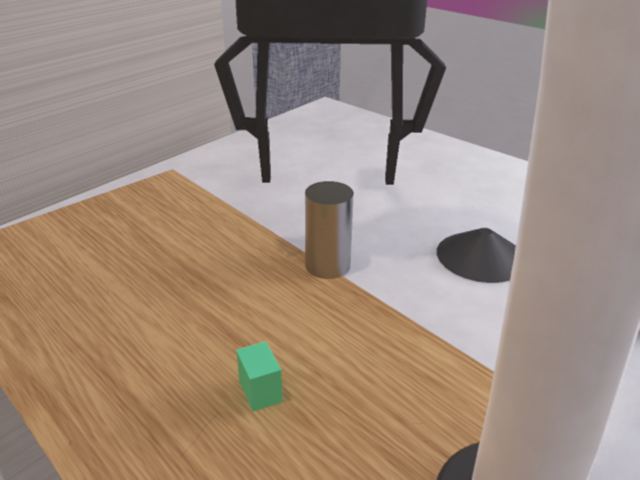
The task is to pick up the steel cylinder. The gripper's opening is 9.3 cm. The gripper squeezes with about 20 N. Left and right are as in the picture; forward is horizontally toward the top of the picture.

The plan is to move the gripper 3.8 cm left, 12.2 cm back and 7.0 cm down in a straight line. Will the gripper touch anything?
No.
